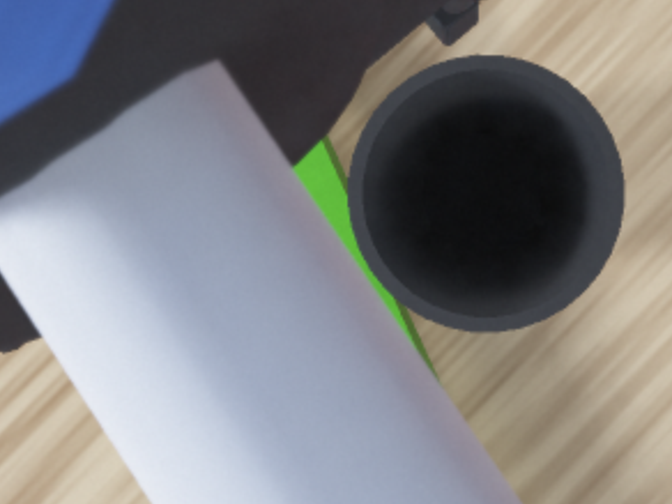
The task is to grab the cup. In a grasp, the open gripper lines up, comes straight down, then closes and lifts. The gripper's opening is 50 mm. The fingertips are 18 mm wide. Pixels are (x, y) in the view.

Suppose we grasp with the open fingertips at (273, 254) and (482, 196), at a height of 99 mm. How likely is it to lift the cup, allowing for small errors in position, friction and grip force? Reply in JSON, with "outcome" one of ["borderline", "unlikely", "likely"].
{"outcome": "borderline"}
